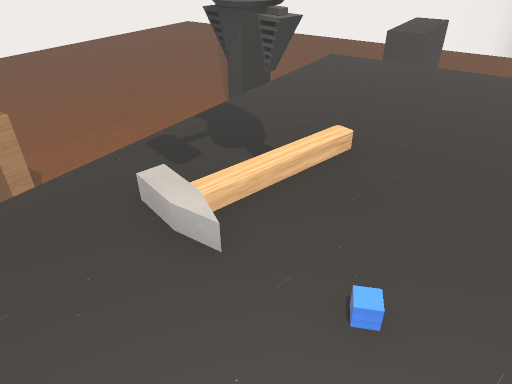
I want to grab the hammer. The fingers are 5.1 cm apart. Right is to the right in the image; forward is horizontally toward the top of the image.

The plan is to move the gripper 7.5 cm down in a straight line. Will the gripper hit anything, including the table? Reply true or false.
false
